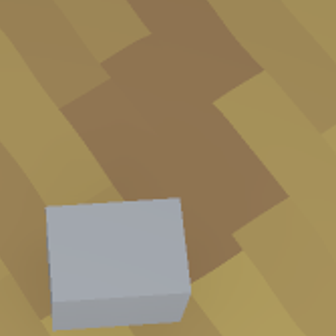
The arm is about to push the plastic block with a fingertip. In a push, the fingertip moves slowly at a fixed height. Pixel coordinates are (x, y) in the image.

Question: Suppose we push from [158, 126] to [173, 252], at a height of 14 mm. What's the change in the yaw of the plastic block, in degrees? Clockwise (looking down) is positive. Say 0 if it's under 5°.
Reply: 44
